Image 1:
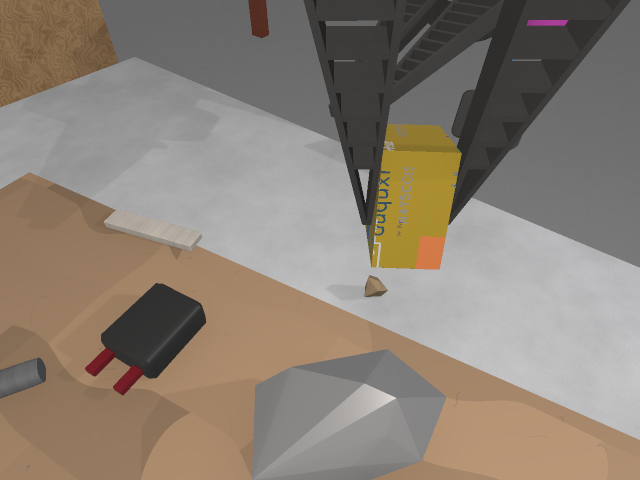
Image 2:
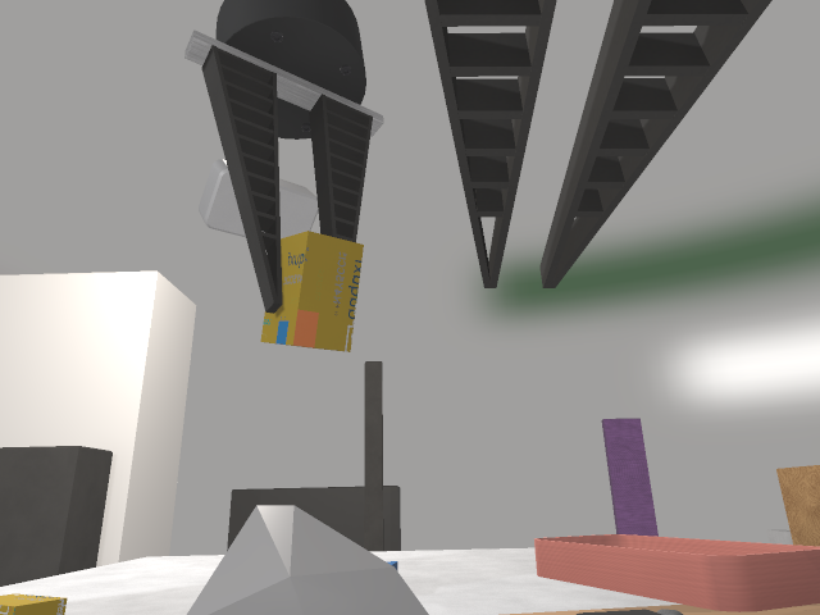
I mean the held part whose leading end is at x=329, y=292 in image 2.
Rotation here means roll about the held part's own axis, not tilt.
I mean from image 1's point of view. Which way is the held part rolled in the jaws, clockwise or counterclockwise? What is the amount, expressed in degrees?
2 degrees clockwise
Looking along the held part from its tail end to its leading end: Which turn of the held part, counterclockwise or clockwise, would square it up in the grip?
counterclockwise
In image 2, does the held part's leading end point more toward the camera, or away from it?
toward
